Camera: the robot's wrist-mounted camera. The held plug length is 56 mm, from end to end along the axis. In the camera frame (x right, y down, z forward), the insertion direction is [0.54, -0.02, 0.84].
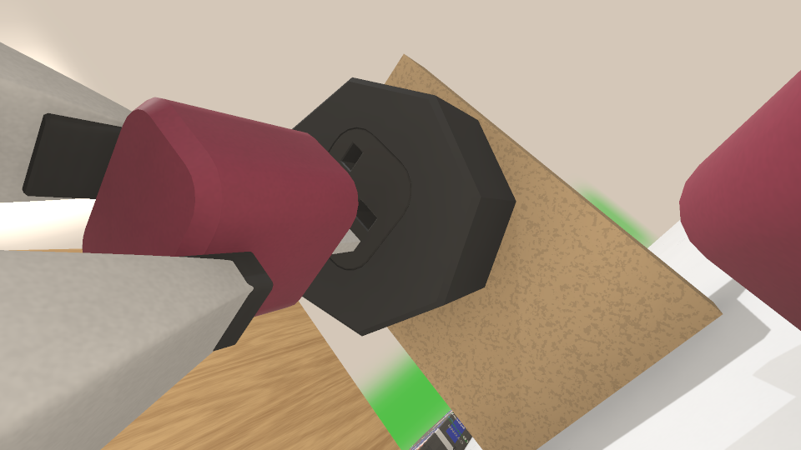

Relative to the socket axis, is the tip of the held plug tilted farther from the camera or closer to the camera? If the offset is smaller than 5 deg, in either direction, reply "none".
none
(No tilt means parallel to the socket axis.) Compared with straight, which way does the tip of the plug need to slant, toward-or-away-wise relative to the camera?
Toward the camera
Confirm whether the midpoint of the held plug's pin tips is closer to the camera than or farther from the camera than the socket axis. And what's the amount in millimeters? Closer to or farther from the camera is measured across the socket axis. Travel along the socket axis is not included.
closer, 4.5 mm
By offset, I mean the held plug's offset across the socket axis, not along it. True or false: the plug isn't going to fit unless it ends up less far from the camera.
False
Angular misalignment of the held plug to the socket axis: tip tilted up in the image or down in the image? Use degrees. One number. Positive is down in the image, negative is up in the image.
-1
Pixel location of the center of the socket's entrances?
(350, 199)
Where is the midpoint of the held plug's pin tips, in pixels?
(335, 220)
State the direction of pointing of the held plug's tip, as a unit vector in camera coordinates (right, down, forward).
[0.51, -0.03, 0.86]
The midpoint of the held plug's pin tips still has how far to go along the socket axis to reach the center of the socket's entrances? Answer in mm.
12.6 mm
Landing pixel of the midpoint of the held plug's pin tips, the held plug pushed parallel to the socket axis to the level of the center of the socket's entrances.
(360, 219)
